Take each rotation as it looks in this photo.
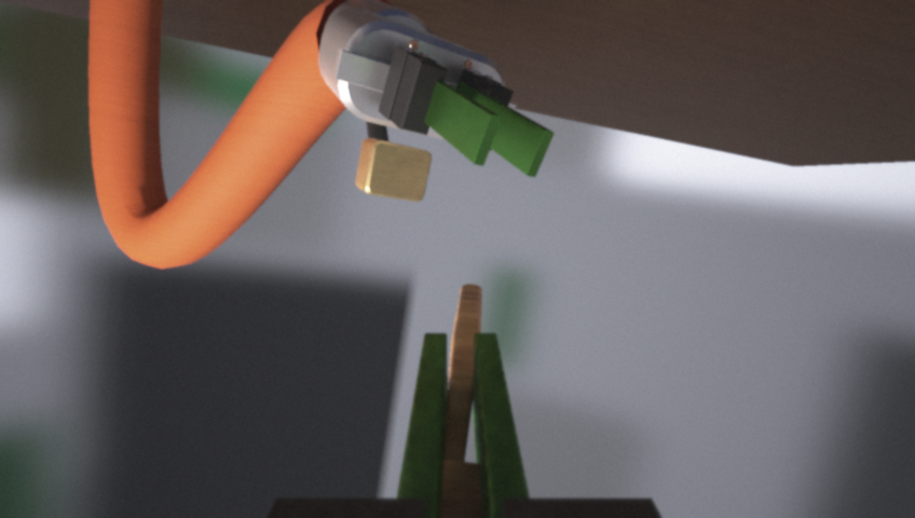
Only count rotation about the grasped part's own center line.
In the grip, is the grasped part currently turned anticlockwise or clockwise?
Clockwise
